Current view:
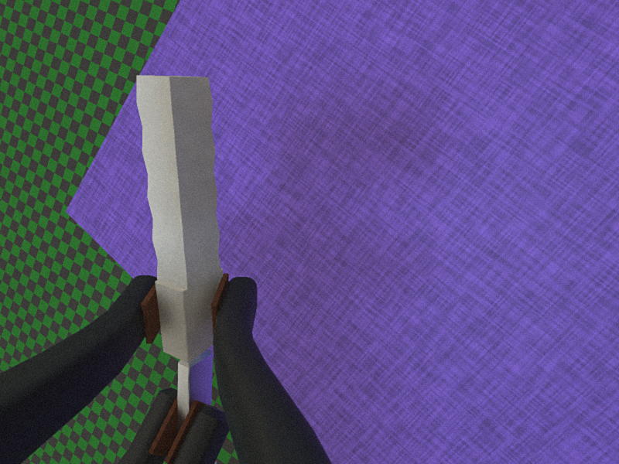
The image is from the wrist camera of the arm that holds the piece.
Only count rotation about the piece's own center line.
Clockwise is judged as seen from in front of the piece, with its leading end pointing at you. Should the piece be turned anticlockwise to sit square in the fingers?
no
